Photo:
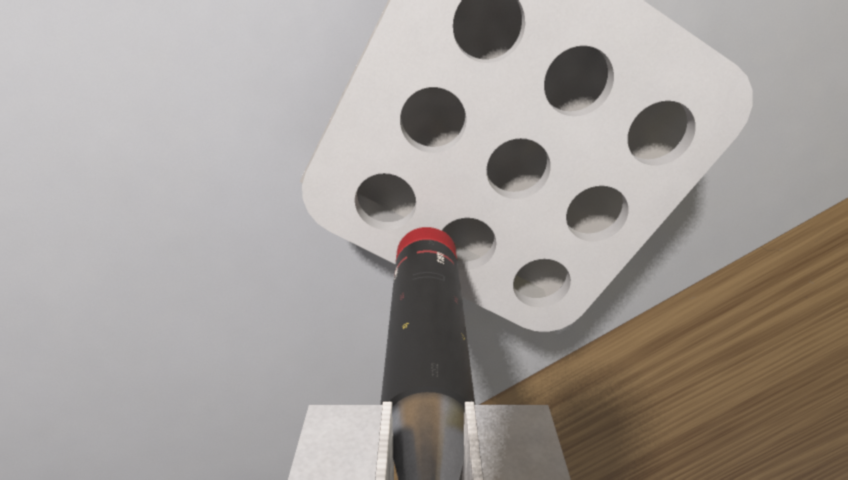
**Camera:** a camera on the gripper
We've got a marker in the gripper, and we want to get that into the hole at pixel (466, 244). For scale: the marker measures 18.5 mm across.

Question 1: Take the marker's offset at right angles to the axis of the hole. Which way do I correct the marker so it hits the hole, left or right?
right
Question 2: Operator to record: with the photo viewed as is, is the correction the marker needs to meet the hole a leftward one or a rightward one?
Rightward
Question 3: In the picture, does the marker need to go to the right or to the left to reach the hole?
It needs to go to the right.
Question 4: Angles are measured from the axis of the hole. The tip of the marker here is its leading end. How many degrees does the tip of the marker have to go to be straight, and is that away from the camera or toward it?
3°, toward the camera
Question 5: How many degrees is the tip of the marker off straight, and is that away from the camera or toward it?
3°, away from the camera
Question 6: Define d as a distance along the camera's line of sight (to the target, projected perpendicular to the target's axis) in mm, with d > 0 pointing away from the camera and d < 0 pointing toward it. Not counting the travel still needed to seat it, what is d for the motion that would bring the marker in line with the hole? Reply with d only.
1.6
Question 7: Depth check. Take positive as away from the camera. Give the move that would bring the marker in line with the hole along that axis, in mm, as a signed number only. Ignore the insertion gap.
+1.6
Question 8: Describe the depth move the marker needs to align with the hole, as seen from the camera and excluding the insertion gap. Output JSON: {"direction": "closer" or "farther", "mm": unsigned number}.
{"direction": "farther", "mm": 1.6}
